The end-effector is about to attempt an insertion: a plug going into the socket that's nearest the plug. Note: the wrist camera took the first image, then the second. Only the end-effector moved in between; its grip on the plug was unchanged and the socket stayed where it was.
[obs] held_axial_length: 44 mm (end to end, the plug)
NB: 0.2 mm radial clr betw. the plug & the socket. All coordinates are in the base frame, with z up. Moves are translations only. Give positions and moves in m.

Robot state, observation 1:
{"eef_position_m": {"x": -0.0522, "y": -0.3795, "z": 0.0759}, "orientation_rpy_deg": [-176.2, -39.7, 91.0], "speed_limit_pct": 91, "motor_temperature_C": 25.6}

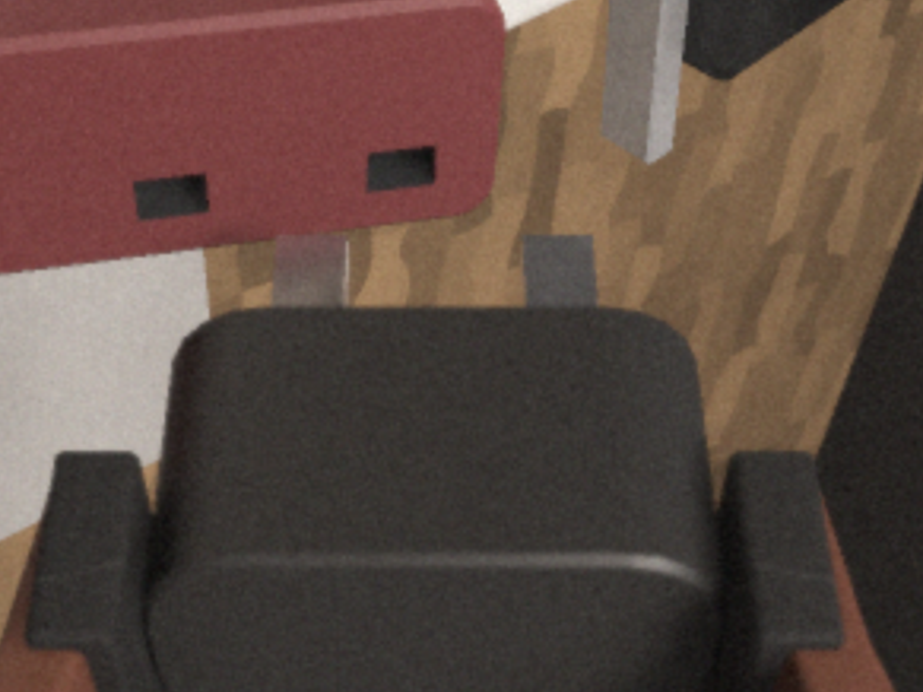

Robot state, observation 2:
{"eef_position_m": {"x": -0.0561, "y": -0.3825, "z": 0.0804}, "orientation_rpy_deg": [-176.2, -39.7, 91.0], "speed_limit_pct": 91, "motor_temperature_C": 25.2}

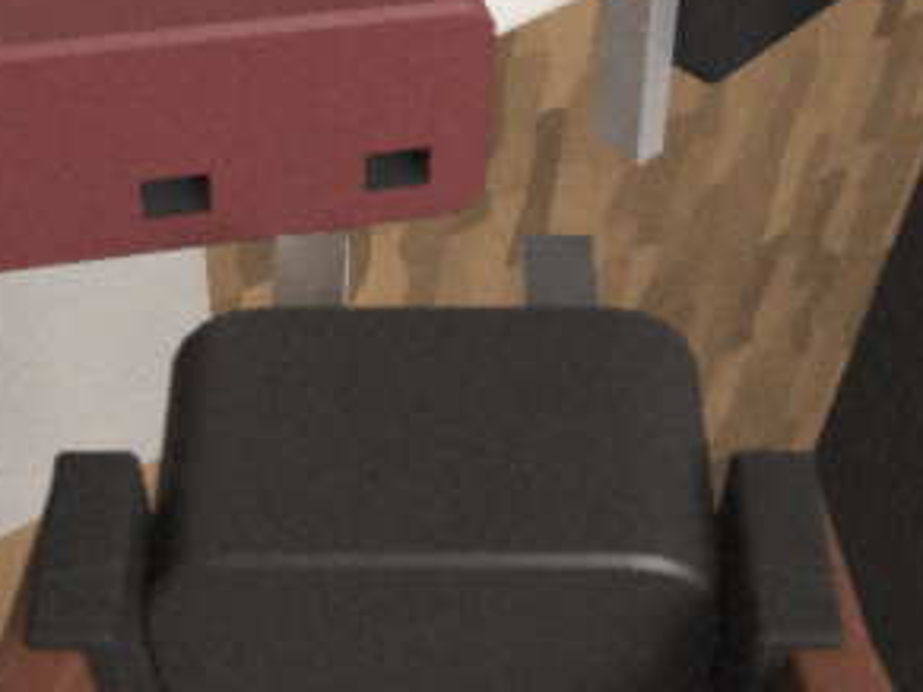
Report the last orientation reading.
[-176.2, -39.7, 91.0]
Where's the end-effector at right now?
{"x": -0.0561, "y": -0.3825, "z": 0.0804}
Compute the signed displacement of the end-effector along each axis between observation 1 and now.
{"x": -0.0039, "y": -0.0030, "z": 0.0045}
